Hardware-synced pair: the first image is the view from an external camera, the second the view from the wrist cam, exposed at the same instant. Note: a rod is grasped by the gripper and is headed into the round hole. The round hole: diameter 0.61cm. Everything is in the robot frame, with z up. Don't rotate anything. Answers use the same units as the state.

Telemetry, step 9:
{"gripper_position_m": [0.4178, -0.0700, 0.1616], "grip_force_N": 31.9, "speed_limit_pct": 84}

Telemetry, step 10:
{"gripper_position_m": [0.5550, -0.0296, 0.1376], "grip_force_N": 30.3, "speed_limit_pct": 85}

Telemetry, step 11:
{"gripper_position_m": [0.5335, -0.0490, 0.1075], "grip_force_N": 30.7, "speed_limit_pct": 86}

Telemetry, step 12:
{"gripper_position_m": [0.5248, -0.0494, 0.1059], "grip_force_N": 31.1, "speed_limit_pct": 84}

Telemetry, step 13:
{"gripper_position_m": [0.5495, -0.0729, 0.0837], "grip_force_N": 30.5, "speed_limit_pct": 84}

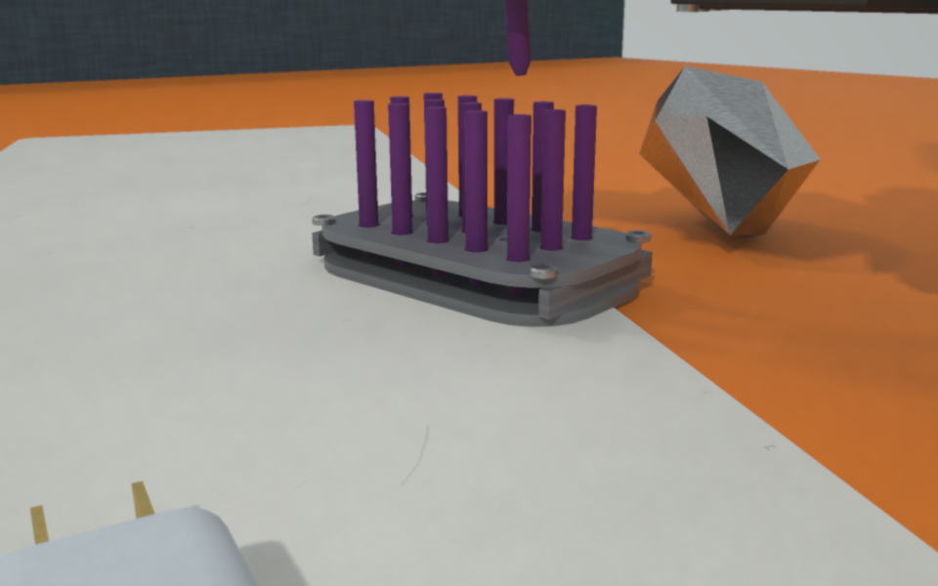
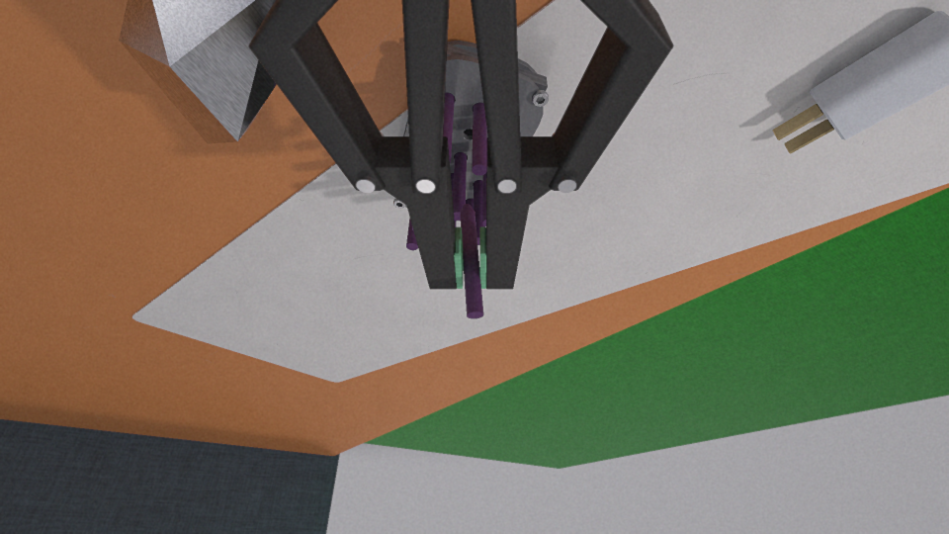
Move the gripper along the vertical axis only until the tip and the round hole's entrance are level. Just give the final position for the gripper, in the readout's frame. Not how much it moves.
[0.5495, -0.0729, 0.0398]
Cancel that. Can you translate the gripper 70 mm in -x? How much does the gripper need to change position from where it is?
[-0.0700, 0.0000, 0.0000]
